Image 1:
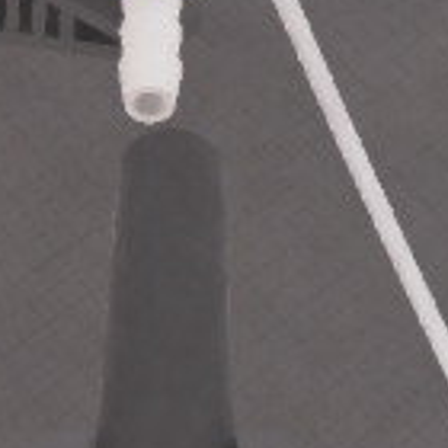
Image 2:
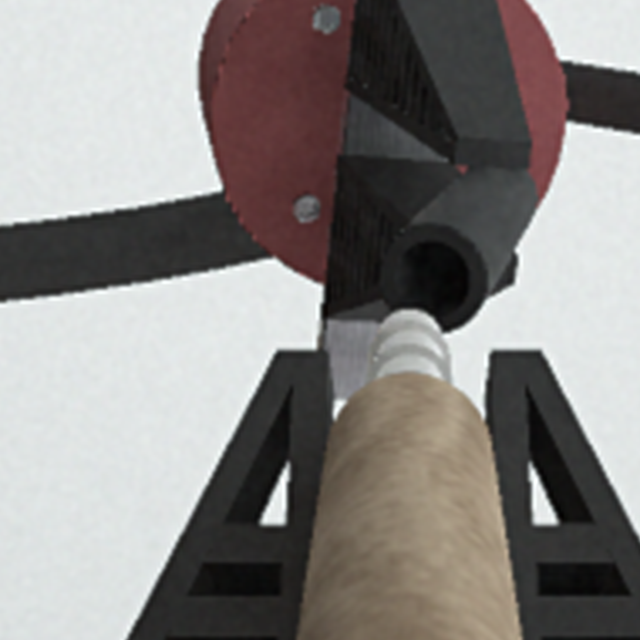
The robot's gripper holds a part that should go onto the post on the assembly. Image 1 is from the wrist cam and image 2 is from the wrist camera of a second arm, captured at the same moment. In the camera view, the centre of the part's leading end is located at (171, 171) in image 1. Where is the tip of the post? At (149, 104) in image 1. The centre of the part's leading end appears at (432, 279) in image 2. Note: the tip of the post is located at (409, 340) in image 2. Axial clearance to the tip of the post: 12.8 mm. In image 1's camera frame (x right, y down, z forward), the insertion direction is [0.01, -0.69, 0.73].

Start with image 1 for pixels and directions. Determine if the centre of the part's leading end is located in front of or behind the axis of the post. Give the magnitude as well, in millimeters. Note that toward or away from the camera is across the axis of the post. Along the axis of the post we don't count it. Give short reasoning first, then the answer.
Image 1: leading end at (171, 171), post at (149, 104)
Image 2: leading end at (432, 279), post at (409, 340)
Let g be the gap along the axis, d the offset away from image 1's camera, and s the offset to the right in image 1
s ≈ 2.5 mm
In image 1 it looks 7.2 mm out along the axis: 0.69 g + 0.73 d - 0.01 s = 7.2
In image 2 it looks 2.4 mm across the axis (right is positive): -1.0 d + 0.1 s = 2.4
Solving: g = 12.7 mm, d = -2.2 mm
=> in front, 2.2 mm
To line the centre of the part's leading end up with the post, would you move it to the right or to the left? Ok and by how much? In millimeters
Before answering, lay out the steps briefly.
Leading end at (171, 171), post at (149, 104)
Gap along the axis ≈ 12.8 mm
Pushed straight on, it lands at (171, 91)
Its miss has a component of 22.1 px to the right
Scale that way ≈ 8.67 px/mm
Offset = 22.1 / 8.67 = 2.5 mm
=> left, 2.5 mm
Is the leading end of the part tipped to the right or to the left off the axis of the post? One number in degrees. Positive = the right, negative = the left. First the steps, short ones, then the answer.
Leading end at (171, 171)
30 mm back along its center line: (166, 368)
If it were straight, that would be at (171, 411)
The difference has a component of 5.1 px to the left
At about 11.19 px/mm, that's 5.1 / 11.19 = 0.5 mm
Its tail end leans asin(0.5 / 30) = 1° that way, so its leading end points to the right
=> 1
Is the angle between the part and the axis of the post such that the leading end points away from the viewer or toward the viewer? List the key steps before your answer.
Leading end at (171, 171)
30 mm back along its center line: (166, 368)
If it were straight, that would be at (171, 411)
The difference has a component of 38.0 px toward the viewer
At about 6.43 px/mm, that's 38.0 / 6.43 = 5.9 mm
Its tail end leans asin(5.9 / 30) = 11° that way, so its leading end points away from the viewer
=> away
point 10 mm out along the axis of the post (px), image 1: (148, 166)
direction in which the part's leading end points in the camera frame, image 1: [0.02, -0.53, 0.85]
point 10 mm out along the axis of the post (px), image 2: (409, 309)
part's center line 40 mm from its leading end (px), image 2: (486, 210)
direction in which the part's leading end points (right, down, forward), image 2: [-0.19, 0.02, -0.98]
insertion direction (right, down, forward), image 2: [0.00, 0.05, -1.00]
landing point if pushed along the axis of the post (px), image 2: (434, 315)
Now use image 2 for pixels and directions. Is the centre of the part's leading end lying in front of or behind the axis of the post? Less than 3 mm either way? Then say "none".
none
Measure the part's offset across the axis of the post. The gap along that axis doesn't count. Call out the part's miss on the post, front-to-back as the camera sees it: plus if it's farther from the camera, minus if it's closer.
-2.3 mm
